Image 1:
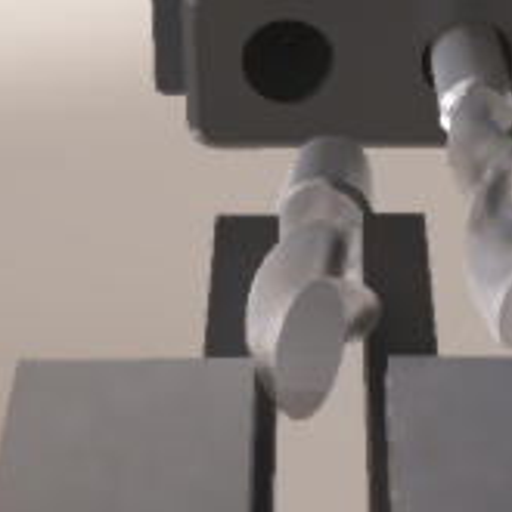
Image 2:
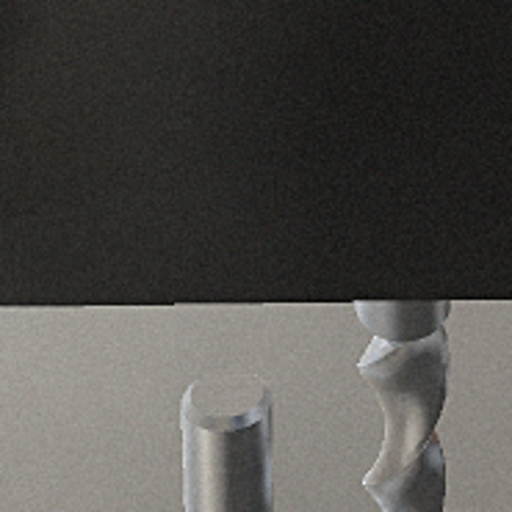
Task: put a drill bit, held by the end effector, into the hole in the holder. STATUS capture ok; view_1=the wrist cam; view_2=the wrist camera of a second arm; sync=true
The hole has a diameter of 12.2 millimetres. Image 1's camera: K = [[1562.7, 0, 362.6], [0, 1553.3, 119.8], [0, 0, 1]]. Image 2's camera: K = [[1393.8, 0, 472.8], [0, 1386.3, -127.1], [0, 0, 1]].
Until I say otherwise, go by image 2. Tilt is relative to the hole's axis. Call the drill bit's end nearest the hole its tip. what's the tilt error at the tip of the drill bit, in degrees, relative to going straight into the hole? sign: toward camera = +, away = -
-19°
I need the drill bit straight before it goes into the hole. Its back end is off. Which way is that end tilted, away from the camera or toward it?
Toward the camera.
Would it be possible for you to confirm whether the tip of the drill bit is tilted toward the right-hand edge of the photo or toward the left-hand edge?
It is tilted toward the right-hand edge.
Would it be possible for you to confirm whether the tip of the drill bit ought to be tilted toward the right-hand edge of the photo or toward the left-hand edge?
It ought to be tilted toward the left-hand edge.
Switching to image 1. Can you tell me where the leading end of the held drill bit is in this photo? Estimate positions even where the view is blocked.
(330, 174)
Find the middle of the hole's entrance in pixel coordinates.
(288, 62)
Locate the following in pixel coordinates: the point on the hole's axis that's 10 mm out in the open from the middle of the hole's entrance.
(286, 94)
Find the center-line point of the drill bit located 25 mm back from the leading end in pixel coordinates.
(326, 210)
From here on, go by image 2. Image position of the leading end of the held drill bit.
(226, 392)
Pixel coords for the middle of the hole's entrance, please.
(136, 203)
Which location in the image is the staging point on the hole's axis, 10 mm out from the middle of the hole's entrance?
(150, 271)
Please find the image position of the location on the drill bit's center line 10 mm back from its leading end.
(228, 471)
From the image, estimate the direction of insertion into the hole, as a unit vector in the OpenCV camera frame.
[0.03, -0.78, -0.63]
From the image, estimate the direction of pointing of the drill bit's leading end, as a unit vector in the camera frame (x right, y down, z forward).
[0.04, -0.95, -0.32]
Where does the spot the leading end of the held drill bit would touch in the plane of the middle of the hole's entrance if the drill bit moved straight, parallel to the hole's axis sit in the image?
(197, 201)
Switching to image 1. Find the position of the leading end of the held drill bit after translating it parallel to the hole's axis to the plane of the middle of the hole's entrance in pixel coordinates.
(329, 63)
